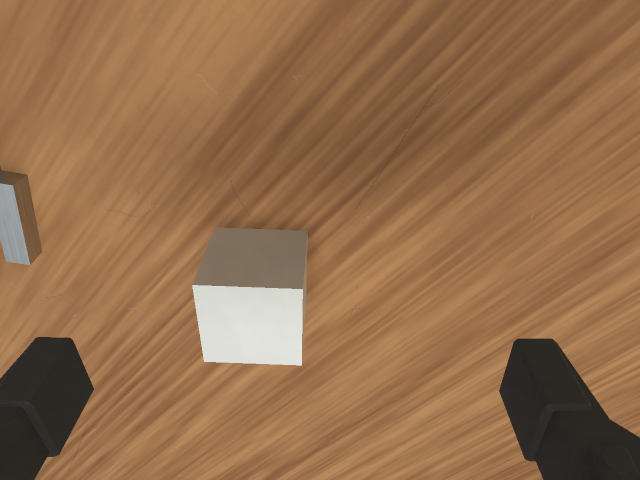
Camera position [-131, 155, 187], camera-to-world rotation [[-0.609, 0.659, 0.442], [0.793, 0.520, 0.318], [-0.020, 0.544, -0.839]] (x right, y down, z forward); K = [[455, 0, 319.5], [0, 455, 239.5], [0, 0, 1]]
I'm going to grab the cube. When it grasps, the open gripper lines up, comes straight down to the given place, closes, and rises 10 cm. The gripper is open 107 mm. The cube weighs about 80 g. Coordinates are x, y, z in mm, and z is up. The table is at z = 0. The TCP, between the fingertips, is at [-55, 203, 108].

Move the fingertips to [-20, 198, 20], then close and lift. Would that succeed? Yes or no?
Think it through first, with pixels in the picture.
Open fingertips: [132, 250] and [372, 249]
Their height above the table: 20 mm
Way in: clear.
The fingers overlap it by 24 mm from their tips.
Width at the pads: 44 mm
Once gripped, the pads press on it head-on.
Weight: about 80 g
Center of mass: [257, 294], 21 mm horizontally from the middle of where it's gripped
The pads can hold that.
Answer: Yes

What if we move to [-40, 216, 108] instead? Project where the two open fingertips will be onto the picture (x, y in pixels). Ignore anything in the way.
[108, 413] and [492, 416]

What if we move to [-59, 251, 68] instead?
[266, 331] and [568, 332]

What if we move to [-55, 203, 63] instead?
[144, 262] and [462, 261]

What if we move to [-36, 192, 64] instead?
[89, 282] and [398, 282]

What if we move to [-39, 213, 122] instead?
[70, 460] and [498, 464]

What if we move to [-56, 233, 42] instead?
[233, 267] and [505, 267]

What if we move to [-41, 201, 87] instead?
[90, 333] and [441, 334]
